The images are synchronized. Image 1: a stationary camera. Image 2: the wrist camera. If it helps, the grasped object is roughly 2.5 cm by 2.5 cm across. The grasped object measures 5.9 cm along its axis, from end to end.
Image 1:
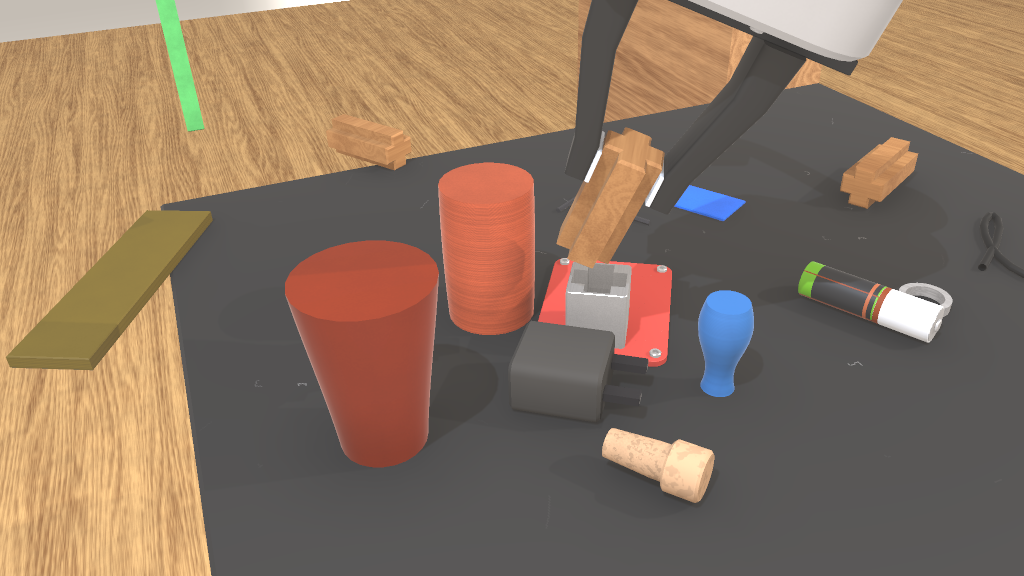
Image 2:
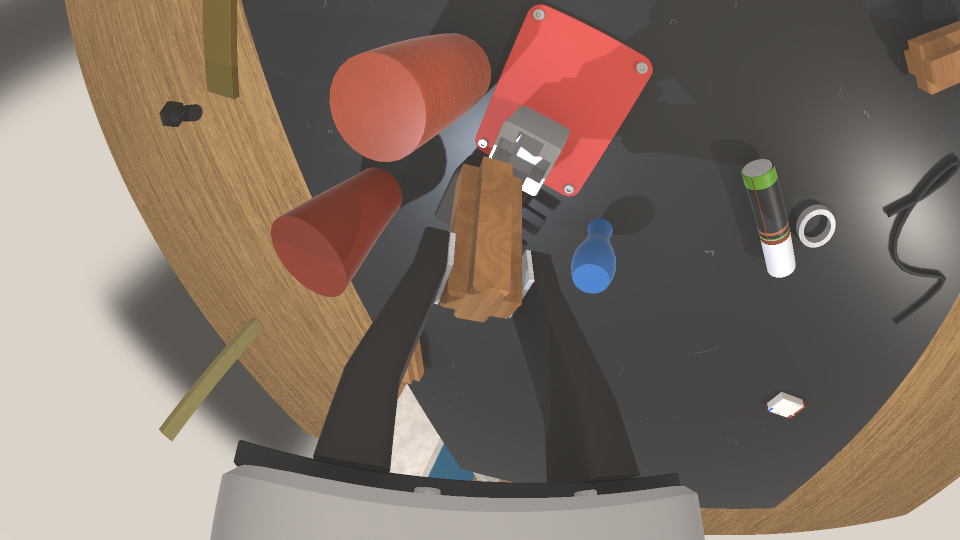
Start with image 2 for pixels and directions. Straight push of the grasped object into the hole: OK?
No. Swing the grasped object's back end 15.6 degrees left and 17.8 degrees toward the top of the picture, pivoting on its leading end. Shift the grasped object 8.7 mm right and 2.1 mm toward the top of the picture. Then slide it straight in.

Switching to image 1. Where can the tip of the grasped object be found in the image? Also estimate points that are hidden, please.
[583, 247]

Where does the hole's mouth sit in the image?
[599, 278]

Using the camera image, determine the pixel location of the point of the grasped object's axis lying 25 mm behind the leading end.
[604, 208]

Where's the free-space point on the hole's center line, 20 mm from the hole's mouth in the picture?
[600, 240]

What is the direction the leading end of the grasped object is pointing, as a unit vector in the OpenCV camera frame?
[-0.30, 0.64, 0.71]

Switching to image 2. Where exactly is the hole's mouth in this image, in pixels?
[520, 160]

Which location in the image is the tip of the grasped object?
[488, 178]

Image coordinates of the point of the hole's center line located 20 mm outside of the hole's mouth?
[507, 178]

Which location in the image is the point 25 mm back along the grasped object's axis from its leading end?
[485, 225]

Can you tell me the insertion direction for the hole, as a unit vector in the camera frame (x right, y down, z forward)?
[0.34, -0.61, 0.72]

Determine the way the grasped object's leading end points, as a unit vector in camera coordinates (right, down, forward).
[0.06, -0.85, 0.53]

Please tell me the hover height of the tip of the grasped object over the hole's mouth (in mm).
18.9

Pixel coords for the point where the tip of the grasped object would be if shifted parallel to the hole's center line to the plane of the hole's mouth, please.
[502, 161]

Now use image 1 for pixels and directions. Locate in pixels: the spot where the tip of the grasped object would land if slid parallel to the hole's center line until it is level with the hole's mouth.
[582, 282]

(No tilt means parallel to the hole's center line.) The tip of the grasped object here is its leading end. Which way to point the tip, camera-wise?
Toward the camera.

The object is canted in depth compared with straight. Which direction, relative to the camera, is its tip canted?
Away from the camera
